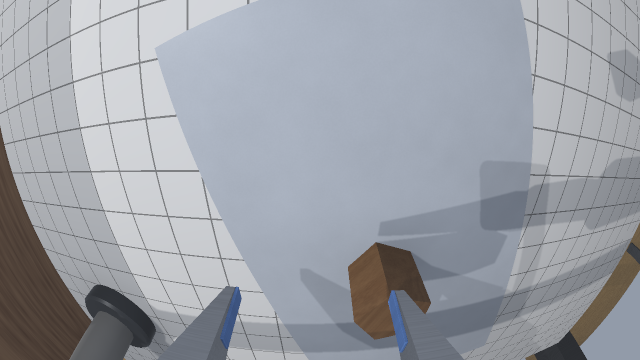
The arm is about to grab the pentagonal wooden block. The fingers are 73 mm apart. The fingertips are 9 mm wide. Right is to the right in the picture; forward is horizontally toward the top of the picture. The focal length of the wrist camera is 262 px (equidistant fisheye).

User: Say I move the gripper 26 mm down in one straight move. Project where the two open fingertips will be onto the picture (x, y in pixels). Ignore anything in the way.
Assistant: (251, 258) and (380, 261)

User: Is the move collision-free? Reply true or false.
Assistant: false

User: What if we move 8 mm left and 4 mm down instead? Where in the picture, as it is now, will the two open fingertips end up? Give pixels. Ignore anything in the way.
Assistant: (227, 285) and (372, 290)

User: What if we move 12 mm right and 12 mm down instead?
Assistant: (267, 277) and (406, 277)
